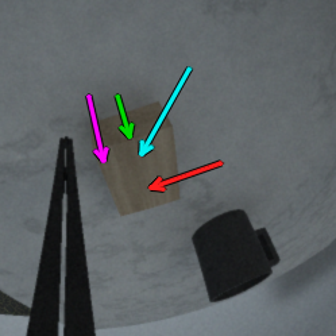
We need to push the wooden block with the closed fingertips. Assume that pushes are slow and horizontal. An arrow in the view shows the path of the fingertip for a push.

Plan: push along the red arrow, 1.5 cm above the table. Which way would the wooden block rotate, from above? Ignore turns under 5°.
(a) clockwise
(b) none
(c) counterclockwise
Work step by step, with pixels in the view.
The push goes from (220, 163) to (151, 187).
In the view, it goes mostly left.
The center of mass is at (139, 164).
The push's line passes below the center of mass.
Pushing left, below the center of mass, turns it clockwise.
Answer: a
